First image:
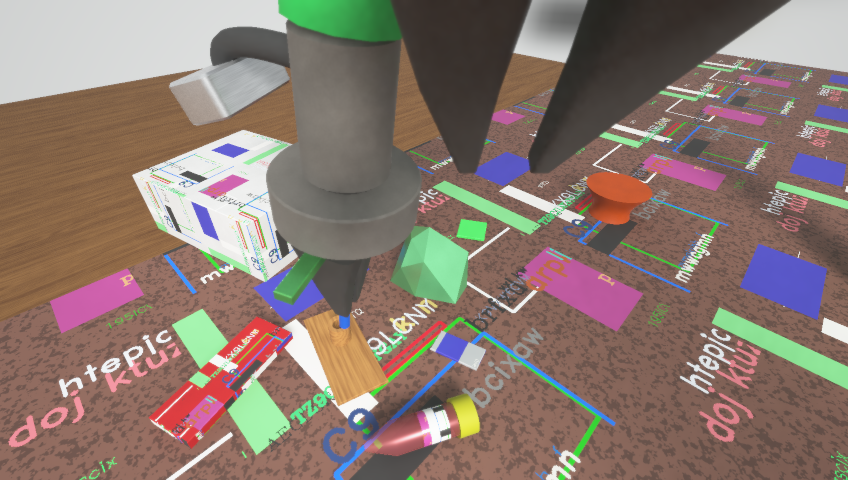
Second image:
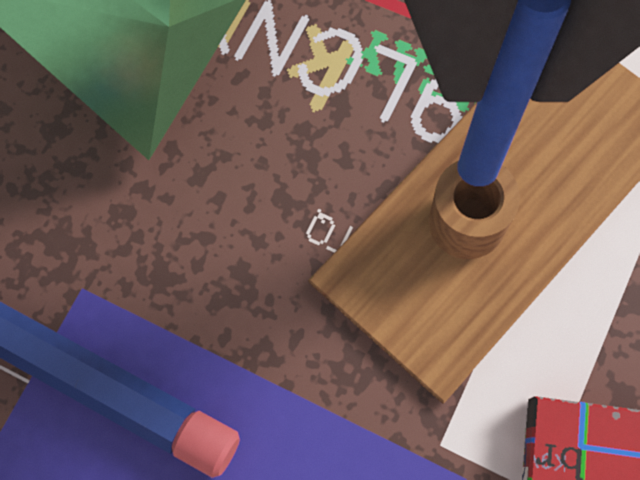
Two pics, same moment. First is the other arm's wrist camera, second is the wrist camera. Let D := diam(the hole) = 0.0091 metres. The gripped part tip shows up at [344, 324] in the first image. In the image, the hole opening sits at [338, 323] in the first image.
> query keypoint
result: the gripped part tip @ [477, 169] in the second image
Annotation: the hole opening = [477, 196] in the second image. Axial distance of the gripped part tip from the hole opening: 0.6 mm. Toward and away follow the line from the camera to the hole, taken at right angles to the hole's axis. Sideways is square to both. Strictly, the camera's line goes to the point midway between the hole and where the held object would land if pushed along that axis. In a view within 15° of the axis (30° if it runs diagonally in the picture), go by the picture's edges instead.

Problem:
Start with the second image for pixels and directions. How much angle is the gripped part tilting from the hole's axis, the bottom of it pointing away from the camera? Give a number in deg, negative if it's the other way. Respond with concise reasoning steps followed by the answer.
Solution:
Bottom at [477, 169]
30 mm back along its center line: [510, 80]
If it were straight, that would be at [500, 103]
The difference has a component of 25.2 px away from the camera
At about 5.71 px/mm, that's 25.2 / 5.71 = 4.4 mm
Its upper end leans asin(4.4 / 30) = 8° that way, so its bottom points towards the camera
Answer: -8

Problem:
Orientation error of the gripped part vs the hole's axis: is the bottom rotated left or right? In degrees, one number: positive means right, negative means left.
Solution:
0

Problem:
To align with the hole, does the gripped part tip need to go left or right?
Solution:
Right

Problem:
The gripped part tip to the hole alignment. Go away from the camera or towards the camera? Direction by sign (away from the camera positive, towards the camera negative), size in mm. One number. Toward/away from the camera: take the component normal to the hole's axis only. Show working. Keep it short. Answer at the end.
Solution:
The second image: bottom at [477, 169], hole at [477, 196]
The first image: bottom at [344, 324], hole at [338, 323]
Let g be the gap along the axis, d the offset away from the second image's camera, and s the offset to the right in the second image
s ≈ -1.7 mm
In the second image it looks 4.9 mm out along the axis: 0.34 g + 0.94 d + 0.01 s = 4.9
In the first image it looks -2.0 mm out along the axis: 0.66 g - 0.63 d - 0.42 s = -2.0
Solving: g = 0.7 mm, d = 5.0 mm
Answer: -5.0
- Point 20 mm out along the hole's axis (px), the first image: [335, 305]
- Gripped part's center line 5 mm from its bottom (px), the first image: [344, 321]
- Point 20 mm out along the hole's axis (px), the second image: [491, 158]
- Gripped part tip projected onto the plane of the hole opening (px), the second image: [476, 170]
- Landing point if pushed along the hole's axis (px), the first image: [344, 325]

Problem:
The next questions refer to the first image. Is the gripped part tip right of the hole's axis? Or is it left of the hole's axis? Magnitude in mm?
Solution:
Right, 4.2 mm

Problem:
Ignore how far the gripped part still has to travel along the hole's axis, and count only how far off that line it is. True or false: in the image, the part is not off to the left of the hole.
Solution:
True
